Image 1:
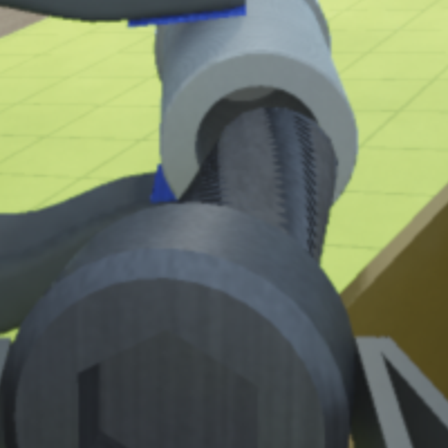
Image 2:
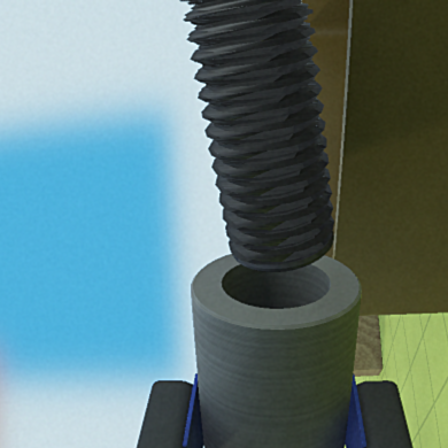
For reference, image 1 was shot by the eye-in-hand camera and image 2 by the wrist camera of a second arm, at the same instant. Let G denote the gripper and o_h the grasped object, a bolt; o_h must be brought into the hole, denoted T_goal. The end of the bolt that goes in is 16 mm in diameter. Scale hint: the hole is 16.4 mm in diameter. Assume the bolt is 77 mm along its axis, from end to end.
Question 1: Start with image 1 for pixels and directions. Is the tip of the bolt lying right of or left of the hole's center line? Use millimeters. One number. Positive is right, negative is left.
+1.5

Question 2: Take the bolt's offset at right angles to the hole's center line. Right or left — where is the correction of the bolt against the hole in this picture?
Left

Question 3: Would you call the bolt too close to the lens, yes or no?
No

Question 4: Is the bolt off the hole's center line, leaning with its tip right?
Yes

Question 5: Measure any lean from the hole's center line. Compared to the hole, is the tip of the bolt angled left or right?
Right.

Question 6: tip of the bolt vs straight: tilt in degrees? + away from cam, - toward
+9°

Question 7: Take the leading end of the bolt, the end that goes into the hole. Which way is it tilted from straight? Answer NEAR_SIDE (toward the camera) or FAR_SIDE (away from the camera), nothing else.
FAR_SIDE
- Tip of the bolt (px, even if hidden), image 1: (274, 167)
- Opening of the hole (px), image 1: (258, 146)
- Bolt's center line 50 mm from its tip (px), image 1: (220, 298)
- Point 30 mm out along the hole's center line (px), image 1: (274, 241)
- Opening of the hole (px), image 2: (276, 281)
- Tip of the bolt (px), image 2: (282, 243)
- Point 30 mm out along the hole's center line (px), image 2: (278, 78)
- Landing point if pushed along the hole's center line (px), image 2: (282, 276)
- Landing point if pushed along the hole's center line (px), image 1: (271, 151)
